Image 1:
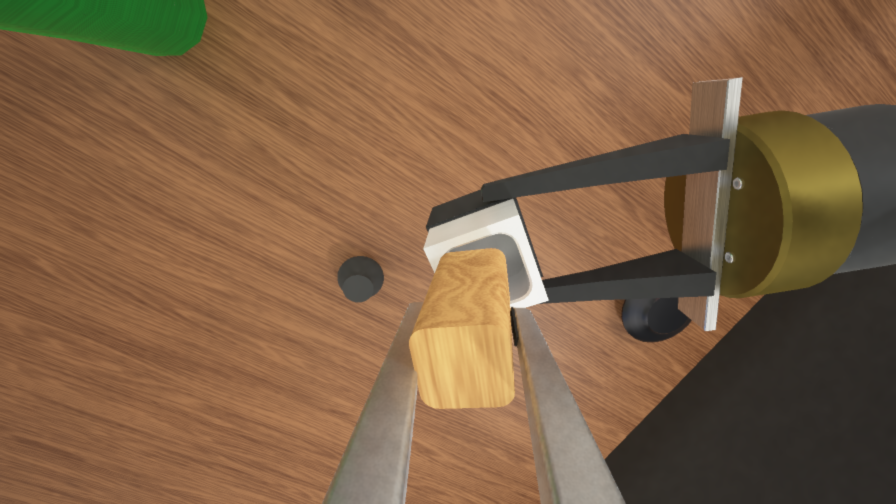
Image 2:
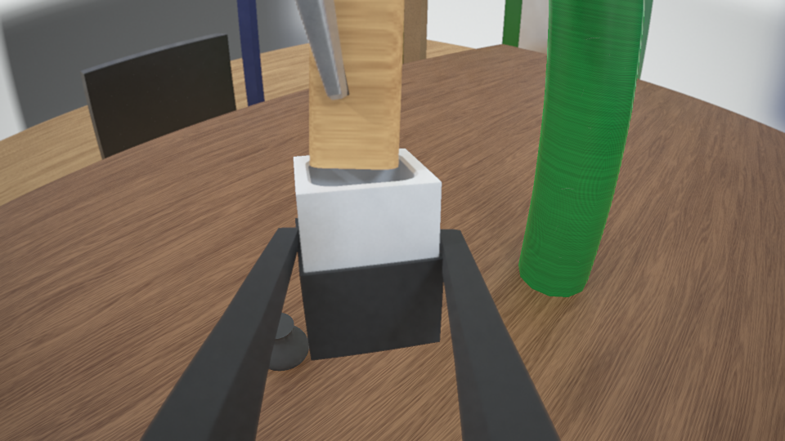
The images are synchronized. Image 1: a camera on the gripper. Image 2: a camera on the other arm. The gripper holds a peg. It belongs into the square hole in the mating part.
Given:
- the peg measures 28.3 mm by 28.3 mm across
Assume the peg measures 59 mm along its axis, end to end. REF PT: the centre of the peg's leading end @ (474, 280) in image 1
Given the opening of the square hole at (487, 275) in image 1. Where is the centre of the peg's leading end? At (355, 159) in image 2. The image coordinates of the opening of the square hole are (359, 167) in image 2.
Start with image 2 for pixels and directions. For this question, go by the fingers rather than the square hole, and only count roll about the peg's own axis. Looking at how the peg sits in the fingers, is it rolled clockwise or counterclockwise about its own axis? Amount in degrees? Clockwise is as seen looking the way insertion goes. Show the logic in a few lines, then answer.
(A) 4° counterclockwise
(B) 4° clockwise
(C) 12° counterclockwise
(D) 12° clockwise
Across its tip, its midline runs from (314, 158) to (397, 160)
Square in the fingers, that would run from (316, 156) to (397, 162)
So it's rolled about 12° counterclockwise
So: C
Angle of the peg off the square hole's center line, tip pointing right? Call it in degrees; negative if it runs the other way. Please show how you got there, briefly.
Tip at (355, 159)
50 mm back along its center line: (359, 9)
If it were straight, that would be at (351, 8)
The difference has a component of 7.4 px right
At about 3.16 px/mm, that's 7.4 / 3.16 = 2.3 mm
Its back end leans asin(2.3 / 50) = 3° that way, so its tip points left
So: -3
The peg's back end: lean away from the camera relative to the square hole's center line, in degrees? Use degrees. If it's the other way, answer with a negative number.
3
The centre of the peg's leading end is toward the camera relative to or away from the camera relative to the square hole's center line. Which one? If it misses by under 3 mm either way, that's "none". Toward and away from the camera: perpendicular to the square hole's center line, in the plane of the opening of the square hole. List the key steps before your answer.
Image 2: tip at (355, 159), square hole at (359, 167)
Image 1: tip at (474, 280), square hole at (487, 275)
Let g be the gap along the axis, d the offset away from image 2's camera, and s the offset to the right in image 2
s ≈ -1.0 mm
In image 2 it looks 2.9 mm out along the axis: 0.96 g + 0.28 d = 2.9
In image 1 it looks -5.5 mm across the axis (right is positive): -0.99 d - 0.14 s = -5.5
Solving: g = 1.4 mm, d = 5.7 mm
So: Away
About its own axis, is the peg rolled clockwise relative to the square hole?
Yes
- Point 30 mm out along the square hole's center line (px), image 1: (489, 312)
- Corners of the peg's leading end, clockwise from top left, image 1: (437, 253), (504, 246), (510, 307), (447, 312)
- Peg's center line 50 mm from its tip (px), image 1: (464, 350)
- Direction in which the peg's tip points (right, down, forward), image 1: [0.12, -0.36, 0.92]
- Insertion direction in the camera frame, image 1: [0.06, -0.39, 0.92]
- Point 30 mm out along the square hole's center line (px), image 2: (356, 75)
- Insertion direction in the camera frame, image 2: [0.01, 0.92, 0.40]
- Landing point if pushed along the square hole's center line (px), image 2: (355, 162)
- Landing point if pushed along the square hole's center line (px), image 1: (474, 279)
